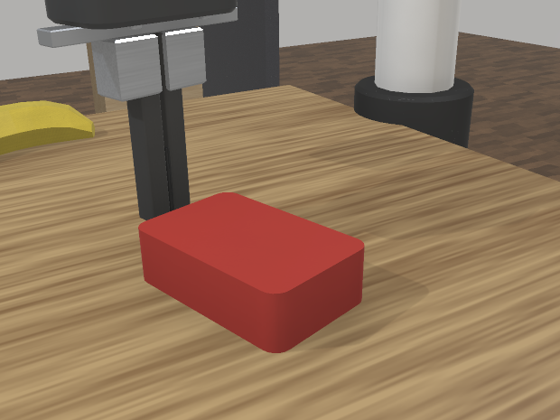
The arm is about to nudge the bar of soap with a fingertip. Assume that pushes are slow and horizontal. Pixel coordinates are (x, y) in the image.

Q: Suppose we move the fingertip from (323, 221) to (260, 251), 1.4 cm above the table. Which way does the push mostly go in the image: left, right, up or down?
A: left

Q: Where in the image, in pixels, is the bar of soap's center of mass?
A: (248, 261)

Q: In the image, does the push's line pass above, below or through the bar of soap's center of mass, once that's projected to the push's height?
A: Through it

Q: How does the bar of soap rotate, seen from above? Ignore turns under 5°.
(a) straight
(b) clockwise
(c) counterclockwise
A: a
